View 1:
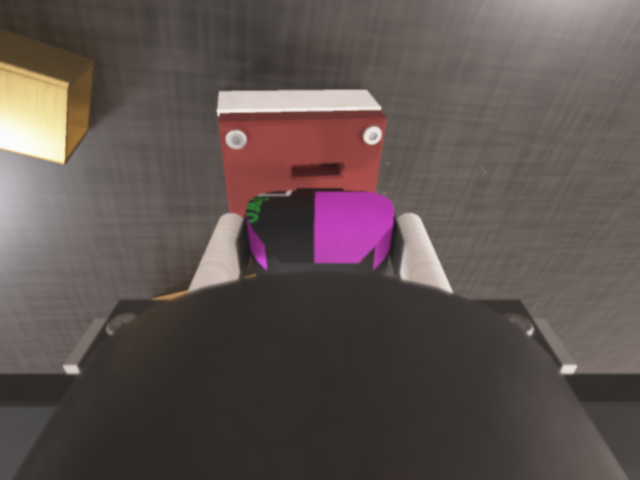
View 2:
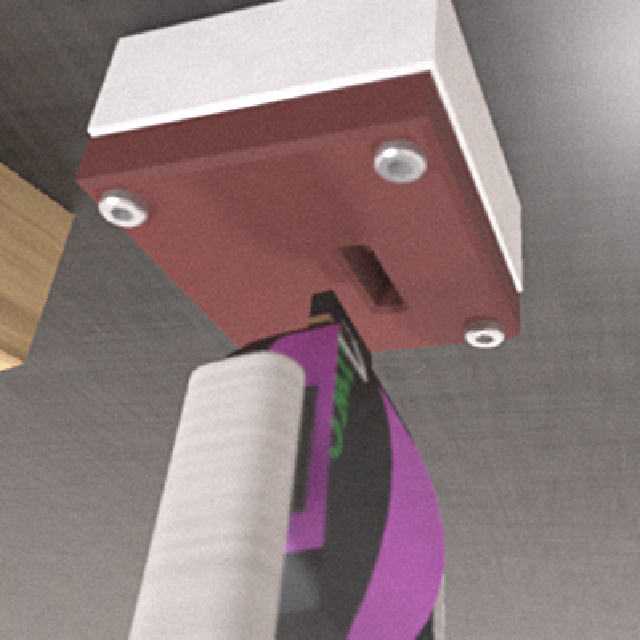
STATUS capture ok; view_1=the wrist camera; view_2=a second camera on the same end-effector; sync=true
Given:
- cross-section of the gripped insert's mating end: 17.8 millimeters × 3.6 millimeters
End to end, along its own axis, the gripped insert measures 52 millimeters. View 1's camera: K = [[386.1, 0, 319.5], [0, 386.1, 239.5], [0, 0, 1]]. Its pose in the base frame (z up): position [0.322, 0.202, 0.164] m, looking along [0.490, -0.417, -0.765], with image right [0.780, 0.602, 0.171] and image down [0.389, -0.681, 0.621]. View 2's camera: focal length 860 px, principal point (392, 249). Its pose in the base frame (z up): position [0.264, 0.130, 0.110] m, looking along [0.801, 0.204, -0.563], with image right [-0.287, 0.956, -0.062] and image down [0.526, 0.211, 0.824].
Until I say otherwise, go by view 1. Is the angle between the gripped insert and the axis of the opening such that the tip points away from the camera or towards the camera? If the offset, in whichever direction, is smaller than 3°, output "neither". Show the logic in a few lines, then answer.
Tip at (319, 191)
30 mm back along its center line: (319, 233)
If it were straight, that would be at (336, 241)
The difference has a component of 10.9 px towards the camera
At about 2.42 px/mm, that's 10.9 / 2.42 = 4.5 mm
Its rear end leans asin(4.5 / 30) = 9° that way, so its tip points away from the camera
Answer: away
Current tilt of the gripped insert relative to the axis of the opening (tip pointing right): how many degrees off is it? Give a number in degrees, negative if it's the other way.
8
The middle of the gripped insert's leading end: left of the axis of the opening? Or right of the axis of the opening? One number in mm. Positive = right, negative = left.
-1.5
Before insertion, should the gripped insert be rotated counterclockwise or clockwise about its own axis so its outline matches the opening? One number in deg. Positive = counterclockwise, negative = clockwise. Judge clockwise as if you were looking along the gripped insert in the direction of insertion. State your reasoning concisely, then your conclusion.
Across its tip, its midline runs from (297, 191) to (342, 191)
Matched to the opening, that would run from (297, 191) to (342, 192)
So it's rolled about 2° counterclockwise
Answer: -2
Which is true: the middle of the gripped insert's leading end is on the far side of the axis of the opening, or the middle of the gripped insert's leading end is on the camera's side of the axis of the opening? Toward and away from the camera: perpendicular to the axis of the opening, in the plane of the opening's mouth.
far side
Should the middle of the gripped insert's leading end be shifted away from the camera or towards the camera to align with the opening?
towards
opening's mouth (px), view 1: (317, 171)
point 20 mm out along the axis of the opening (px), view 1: (326, 199)
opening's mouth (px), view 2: (372, 281)
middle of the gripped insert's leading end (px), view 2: (343, 324)
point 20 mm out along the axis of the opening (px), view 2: (362, 390)
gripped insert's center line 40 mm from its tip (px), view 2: (324, 555)
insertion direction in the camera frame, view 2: [0.06, -0.82, 0.56]
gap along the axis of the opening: 7.8 mm
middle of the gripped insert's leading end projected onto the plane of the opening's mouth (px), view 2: (347, 284)
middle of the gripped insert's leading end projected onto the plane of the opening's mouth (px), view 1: (316, 181)
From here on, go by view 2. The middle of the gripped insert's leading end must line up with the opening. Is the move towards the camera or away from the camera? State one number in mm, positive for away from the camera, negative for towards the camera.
-1.7
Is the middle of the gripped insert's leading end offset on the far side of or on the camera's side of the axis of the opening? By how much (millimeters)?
far side, 1.7 mm
